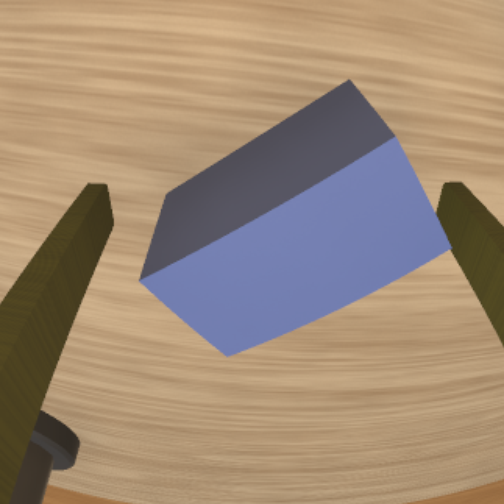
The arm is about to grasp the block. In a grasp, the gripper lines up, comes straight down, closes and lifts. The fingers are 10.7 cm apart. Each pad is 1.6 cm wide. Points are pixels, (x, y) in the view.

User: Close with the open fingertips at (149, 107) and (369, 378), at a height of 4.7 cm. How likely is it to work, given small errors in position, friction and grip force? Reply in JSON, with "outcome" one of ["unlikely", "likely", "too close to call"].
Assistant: {"outcome": "unlikely"}
